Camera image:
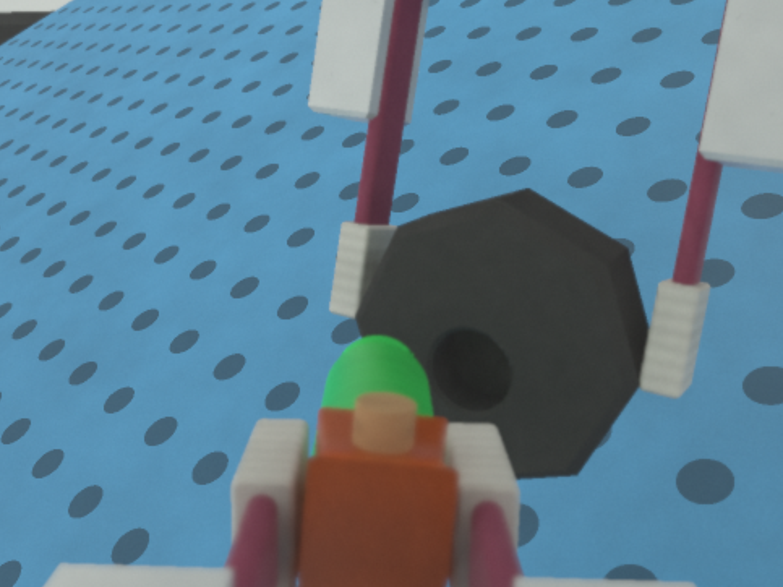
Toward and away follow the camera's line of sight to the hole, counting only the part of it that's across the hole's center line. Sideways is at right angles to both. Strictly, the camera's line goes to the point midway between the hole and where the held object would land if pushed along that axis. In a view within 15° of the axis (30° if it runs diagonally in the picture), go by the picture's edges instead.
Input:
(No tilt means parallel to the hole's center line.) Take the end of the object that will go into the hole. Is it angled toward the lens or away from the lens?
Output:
Away from the lens

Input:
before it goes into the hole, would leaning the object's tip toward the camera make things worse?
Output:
no

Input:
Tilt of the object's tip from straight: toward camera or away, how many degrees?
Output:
Away, 25°

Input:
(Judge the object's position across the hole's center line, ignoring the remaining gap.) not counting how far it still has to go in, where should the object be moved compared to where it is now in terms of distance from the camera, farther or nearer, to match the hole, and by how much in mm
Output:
nearer, 9.2 mm

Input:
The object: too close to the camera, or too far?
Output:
Too far

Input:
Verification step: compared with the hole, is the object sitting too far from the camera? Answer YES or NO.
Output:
YES

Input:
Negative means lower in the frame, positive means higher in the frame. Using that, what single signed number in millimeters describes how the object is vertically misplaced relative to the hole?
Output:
+9.0 mm

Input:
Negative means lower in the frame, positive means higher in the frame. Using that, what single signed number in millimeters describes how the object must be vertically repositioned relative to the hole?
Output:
-9.0 mm

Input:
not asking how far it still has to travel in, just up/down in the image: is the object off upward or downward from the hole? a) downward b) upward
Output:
b

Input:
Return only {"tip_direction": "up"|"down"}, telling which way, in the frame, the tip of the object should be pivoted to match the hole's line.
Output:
{"tip_direction": "down"}

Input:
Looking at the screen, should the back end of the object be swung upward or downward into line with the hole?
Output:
upward
